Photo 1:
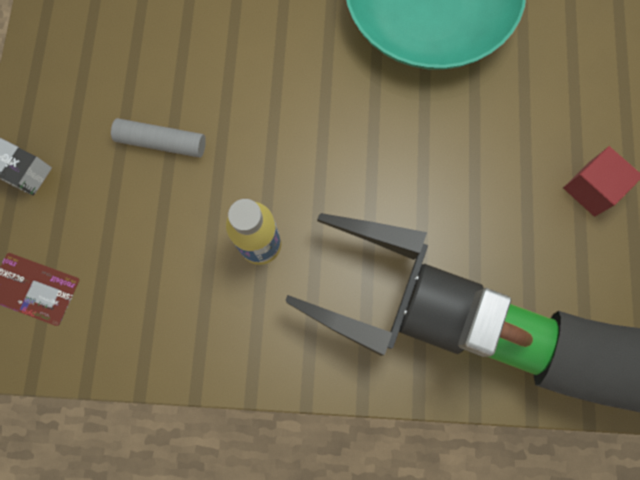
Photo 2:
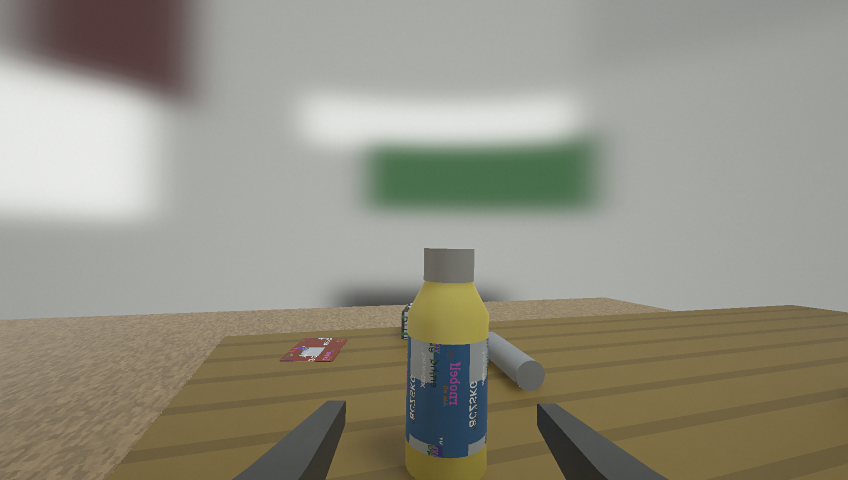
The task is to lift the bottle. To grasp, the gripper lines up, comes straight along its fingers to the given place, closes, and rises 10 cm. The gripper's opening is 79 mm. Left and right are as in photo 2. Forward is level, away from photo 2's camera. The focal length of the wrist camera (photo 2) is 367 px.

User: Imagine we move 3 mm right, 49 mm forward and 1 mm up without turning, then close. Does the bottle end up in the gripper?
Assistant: Yes

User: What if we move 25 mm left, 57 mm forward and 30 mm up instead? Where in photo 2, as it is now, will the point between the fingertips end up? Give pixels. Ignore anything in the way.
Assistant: (394, 312)

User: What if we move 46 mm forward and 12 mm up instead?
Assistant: (437, 349)

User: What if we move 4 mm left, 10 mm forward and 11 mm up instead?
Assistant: (431, 375)

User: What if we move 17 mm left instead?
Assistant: (401, 411)
